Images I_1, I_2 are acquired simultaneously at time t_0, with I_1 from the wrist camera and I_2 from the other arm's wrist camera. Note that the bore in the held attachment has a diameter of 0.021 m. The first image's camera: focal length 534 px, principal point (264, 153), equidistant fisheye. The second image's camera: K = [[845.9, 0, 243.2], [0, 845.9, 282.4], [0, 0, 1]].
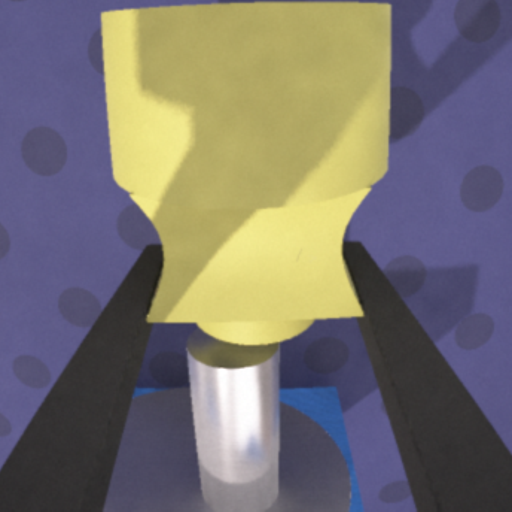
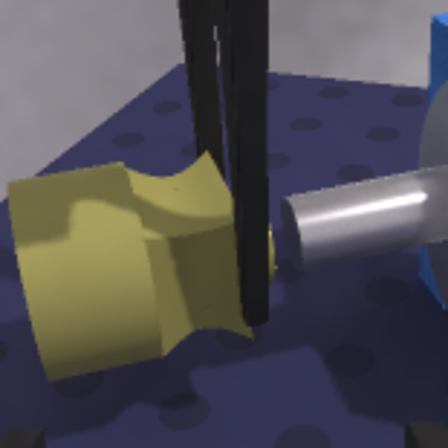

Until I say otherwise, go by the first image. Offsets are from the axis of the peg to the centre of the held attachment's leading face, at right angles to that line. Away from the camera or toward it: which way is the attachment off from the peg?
away
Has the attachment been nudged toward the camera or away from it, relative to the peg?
Away from it
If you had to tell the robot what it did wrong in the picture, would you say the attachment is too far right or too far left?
I'd say it's too far right.
